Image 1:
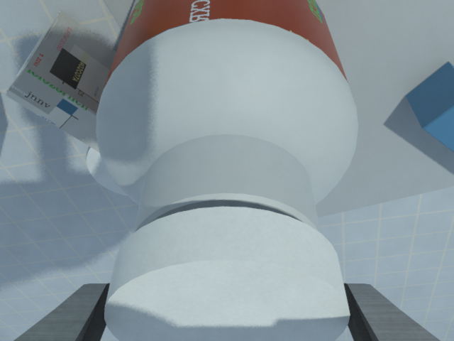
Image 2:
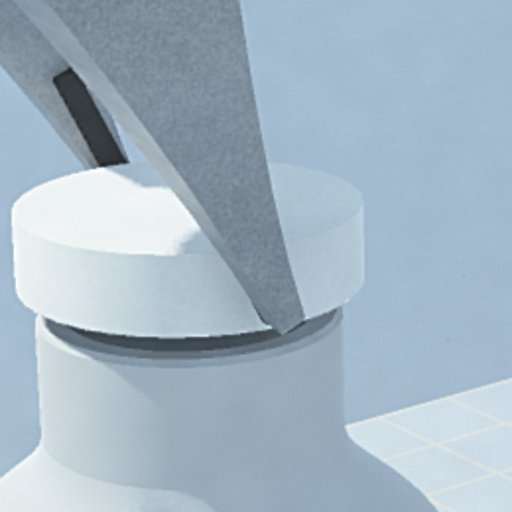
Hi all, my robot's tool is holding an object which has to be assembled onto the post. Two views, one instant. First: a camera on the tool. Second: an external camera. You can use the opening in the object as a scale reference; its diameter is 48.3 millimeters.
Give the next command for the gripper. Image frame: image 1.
It's lined up and straight, so push it straight on.
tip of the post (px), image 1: (227, 258)
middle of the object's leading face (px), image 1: (227, 275)
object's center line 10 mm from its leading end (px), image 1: (227, 315)
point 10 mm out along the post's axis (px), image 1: (227, 296)
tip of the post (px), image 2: (188, 308)
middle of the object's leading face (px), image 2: (189, 280)
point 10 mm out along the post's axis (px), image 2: (186, 246)
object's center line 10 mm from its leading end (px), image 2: (187, 217)
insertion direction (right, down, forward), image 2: [0.04, 0.97, 0.25]
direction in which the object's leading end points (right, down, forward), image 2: [0.04, 0.97, 0.25]
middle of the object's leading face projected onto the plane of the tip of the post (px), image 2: (190, 308)
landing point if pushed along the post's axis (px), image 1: (227, 259)
